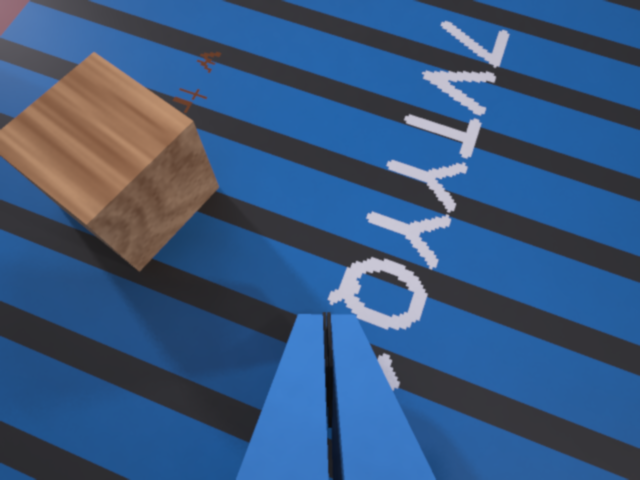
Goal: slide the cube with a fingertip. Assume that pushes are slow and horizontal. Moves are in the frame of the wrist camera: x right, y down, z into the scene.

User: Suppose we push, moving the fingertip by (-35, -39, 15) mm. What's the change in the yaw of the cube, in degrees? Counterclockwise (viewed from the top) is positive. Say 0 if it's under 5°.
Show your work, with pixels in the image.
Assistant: The push goes from (326, 338) to (176, 156).
In the image, it goes mostly up.
The center of mass is at (118, 167). Projected to the push's height, it's at (128, 181).
The push's line passes right of the center of mass.
Pushing up, right of the center of mass, turns it counterclockwise.
Answer: 34

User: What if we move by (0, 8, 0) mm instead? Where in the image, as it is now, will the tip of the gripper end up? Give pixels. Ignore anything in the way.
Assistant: (326, 380)
